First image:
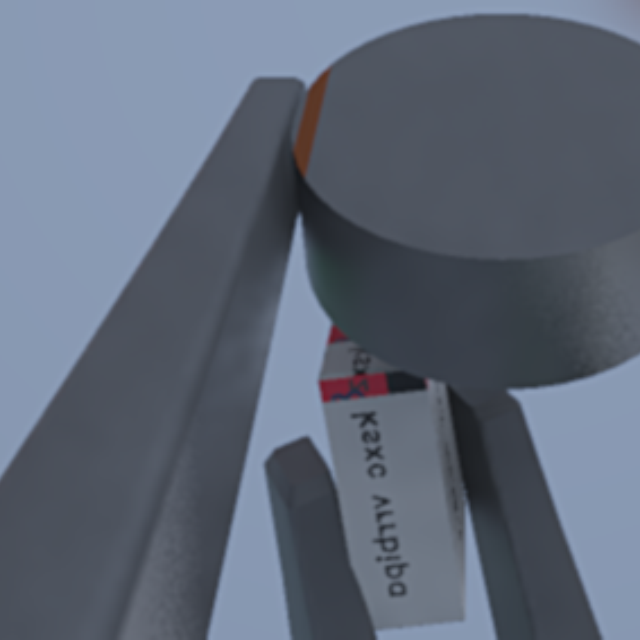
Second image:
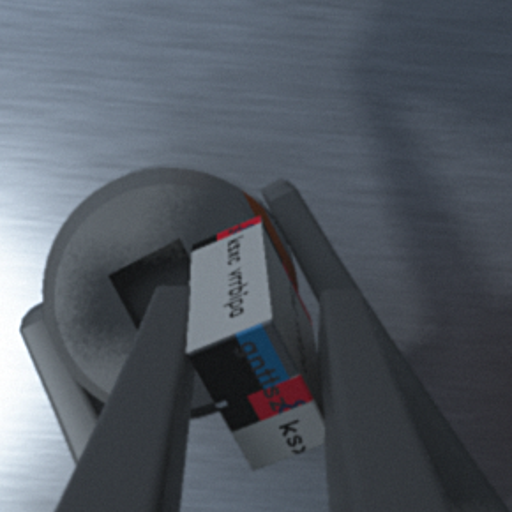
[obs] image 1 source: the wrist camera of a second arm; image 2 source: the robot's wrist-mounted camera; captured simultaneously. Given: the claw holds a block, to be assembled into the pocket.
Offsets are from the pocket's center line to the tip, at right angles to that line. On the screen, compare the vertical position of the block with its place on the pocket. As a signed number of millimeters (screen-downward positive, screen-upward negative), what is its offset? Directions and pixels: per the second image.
-6.0 mm
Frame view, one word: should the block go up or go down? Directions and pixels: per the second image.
down
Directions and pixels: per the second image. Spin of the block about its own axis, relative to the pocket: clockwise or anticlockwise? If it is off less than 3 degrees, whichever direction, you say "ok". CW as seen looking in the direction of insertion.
ok
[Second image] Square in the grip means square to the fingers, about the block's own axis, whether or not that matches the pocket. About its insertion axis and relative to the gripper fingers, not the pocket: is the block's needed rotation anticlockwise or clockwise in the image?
clockwise
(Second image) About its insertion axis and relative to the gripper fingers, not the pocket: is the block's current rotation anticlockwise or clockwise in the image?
anticlockwise
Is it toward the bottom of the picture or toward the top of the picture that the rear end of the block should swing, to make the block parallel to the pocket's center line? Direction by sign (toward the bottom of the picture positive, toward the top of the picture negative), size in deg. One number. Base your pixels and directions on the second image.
-18
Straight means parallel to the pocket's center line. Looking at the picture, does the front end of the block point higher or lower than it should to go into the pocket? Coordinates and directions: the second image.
higher
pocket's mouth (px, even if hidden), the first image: (505, 271)
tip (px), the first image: (377, 325)
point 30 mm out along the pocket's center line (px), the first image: (506, 487)
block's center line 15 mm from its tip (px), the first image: (400, 461)
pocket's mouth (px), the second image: (174, 314)
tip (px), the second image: (252, 281)
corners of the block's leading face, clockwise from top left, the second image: (192, 243), (260, 214), (310, 317), (245, 343)
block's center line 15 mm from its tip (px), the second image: (257, 340)
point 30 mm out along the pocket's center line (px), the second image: (157, 371)
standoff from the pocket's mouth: 7.2 mm
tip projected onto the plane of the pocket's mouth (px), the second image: (251, 272)
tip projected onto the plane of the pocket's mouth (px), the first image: (373, 268)
